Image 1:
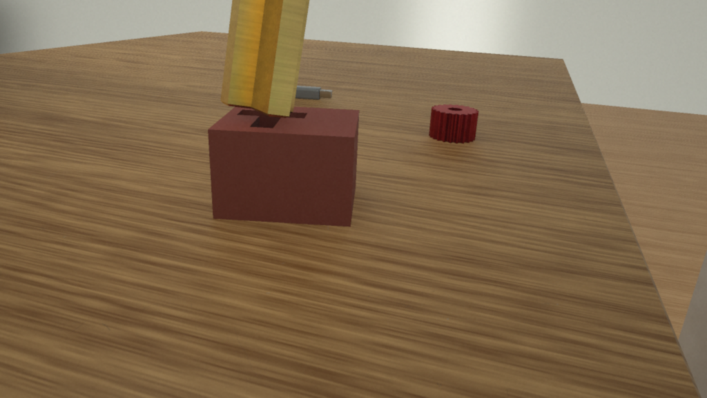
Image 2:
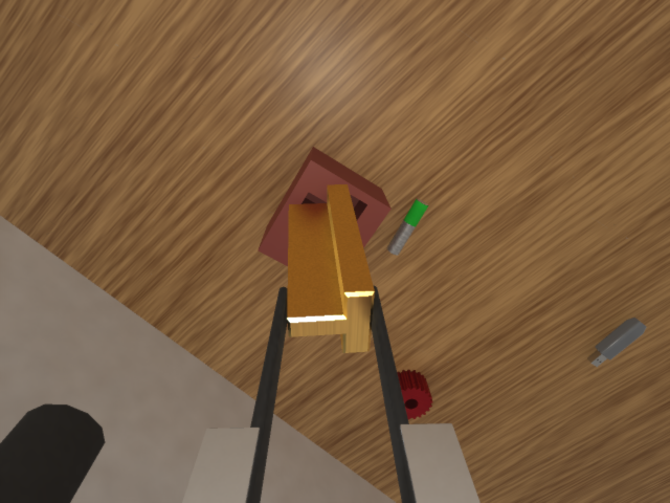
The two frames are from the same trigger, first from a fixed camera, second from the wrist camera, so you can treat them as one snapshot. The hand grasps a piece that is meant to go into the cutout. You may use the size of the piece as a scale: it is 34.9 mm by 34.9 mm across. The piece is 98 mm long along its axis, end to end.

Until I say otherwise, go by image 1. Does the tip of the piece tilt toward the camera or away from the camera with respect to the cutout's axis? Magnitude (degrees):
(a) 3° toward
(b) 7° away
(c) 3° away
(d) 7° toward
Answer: d
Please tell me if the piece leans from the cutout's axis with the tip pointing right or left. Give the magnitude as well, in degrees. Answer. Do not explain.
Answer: Left, 9°
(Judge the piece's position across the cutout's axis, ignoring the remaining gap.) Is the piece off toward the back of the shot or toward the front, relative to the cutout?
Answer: Toward the front
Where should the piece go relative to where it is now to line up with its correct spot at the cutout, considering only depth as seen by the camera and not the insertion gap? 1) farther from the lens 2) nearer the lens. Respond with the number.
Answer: 1
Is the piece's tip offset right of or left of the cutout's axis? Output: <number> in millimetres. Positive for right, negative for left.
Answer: -1.7
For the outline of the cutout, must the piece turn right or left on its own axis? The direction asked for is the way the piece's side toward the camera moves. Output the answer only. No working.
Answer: Left
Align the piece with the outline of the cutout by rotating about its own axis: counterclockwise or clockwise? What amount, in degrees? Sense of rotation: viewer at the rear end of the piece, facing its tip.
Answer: Clockwise, 32°
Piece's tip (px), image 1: [264, 111]
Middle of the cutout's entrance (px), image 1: [268, 118]
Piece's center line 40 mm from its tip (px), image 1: [276, 28]
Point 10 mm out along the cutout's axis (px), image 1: [268, 99]
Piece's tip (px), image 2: [318, 210]
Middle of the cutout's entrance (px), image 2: [328, 213]
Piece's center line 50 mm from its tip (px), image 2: [323, 258]
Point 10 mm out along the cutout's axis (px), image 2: [328, 219]
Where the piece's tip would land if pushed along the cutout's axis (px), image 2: [318, 207]
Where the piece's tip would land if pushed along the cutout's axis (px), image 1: [265, 122]
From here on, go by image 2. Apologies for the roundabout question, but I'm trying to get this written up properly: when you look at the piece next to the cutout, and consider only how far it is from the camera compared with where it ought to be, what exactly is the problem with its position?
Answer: It's too close to the camera
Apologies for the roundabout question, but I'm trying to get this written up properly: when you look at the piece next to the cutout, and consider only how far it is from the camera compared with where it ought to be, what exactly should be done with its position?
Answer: Move it farther from the camera
